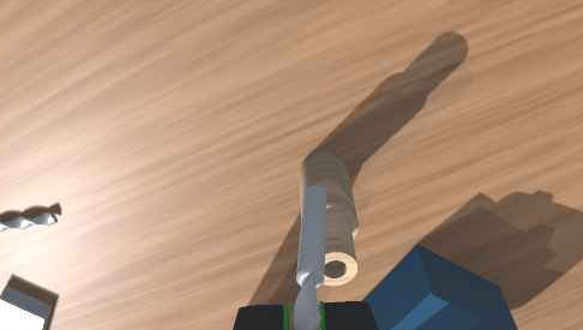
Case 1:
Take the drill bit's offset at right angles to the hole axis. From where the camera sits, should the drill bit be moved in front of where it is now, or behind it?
behind
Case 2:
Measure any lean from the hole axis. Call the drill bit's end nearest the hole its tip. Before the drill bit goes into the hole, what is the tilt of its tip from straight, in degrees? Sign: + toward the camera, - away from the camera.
-2°
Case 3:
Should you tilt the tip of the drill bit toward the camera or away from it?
toward
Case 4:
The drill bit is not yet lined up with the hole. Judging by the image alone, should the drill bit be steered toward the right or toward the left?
Toward the right
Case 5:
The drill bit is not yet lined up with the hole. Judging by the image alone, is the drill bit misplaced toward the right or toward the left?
Toward the left
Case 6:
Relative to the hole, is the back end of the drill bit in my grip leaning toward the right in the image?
No
